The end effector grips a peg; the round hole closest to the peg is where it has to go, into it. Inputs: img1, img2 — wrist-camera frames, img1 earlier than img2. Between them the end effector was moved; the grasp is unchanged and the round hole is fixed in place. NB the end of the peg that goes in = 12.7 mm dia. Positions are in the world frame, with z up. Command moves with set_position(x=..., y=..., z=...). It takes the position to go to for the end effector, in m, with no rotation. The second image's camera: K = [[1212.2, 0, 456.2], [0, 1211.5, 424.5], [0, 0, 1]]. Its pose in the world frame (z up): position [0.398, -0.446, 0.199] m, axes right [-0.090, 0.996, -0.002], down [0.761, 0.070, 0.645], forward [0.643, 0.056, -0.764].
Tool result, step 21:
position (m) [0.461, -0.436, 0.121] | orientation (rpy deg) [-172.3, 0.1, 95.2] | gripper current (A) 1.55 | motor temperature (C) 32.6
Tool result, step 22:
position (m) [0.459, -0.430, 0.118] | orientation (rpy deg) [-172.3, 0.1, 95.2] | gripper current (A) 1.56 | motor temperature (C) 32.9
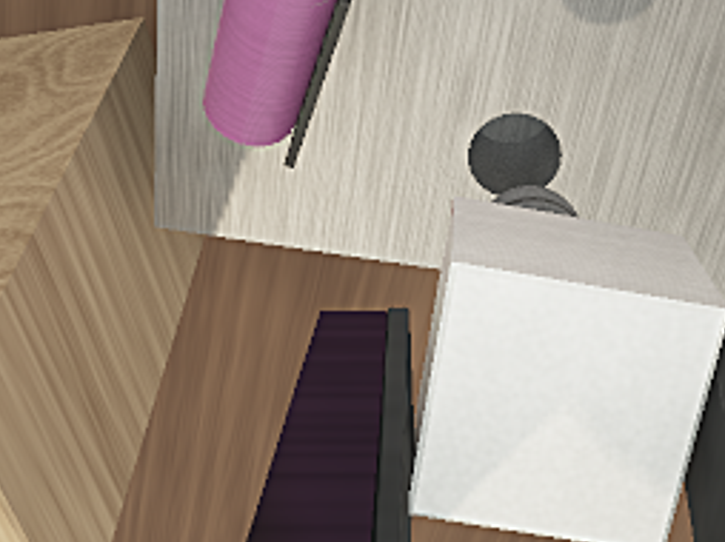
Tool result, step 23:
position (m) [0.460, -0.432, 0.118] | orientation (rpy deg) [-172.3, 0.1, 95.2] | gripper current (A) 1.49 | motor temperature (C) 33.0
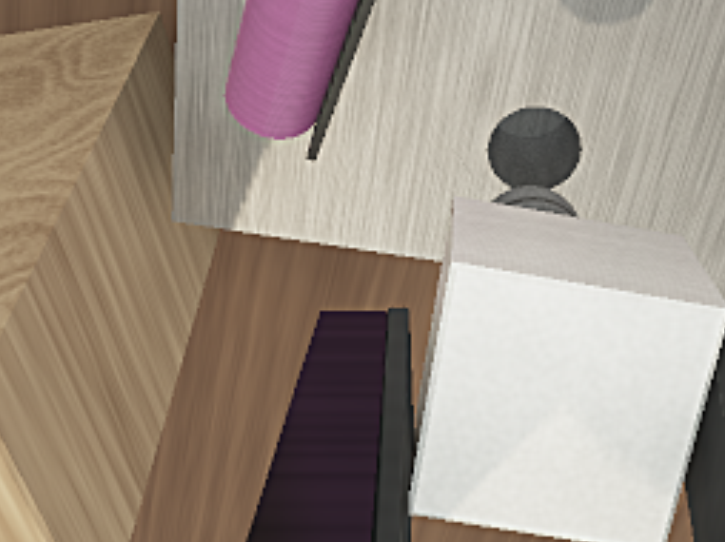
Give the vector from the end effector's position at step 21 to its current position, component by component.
[-0.001, 0.004, -0.003]

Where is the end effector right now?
[0.460, -0.432, 0.118]
